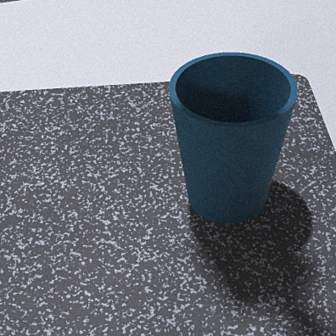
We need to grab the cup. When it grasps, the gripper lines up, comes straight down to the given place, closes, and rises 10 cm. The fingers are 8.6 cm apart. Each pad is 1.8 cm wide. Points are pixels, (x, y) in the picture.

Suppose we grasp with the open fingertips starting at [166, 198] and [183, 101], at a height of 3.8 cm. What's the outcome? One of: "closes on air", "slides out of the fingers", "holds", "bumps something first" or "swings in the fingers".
slides out of the fingers
